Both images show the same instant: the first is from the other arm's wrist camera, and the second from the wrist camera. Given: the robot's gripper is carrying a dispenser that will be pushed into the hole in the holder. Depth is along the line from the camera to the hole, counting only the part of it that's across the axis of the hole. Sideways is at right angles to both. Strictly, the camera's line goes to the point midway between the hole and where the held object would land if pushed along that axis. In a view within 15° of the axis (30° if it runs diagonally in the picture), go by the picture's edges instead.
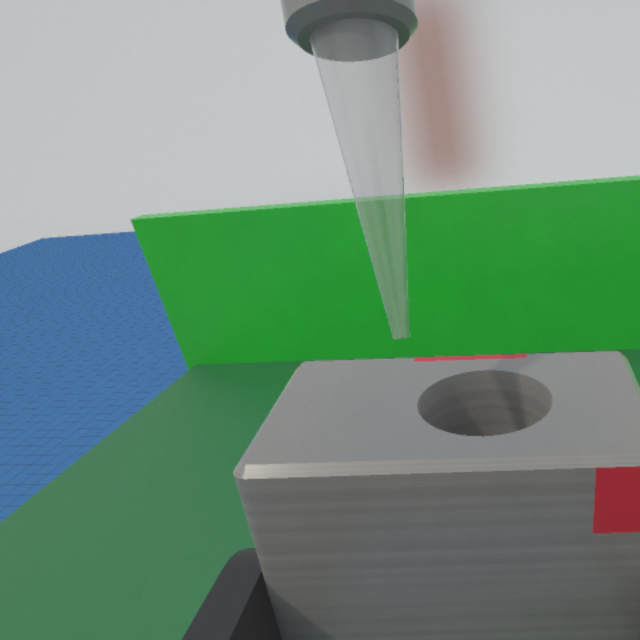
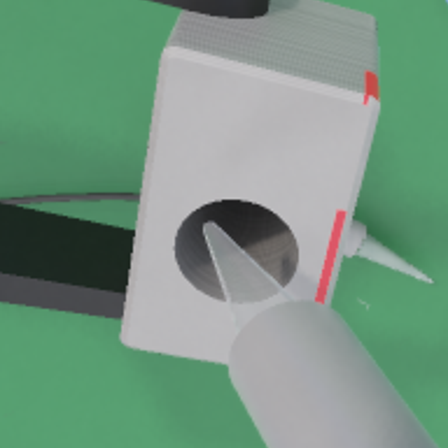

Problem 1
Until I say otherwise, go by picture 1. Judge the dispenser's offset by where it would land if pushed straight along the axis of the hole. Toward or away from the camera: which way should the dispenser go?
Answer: Away from the camera
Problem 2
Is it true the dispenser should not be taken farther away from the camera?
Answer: No
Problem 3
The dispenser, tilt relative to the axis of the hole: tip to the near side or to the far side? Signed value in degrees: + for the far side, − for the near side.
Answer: -21
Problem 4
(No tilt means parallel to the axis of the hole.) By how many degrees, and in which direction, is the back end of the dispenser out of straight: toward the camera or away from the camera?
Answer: 21°, away from the camera
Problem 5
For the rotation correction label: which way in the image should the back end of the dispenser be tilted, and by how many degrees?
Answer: Right, 4°
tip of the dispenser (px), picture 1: (401, 338)
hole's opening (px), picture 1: (485, 400)
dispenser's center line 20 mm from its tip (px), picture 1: (372, 151)
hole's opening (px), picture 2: (237, 253)
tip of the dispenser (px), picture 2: (209, 228)
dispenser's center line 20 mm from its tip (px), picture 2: (257, 301)
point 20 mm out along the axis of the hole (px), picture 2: (221, 330)
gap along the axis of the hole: 10.4 mm
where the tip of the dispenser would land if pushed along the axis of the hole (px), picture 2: (218, 192)
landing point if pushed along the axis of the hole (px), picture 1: (411, 418)
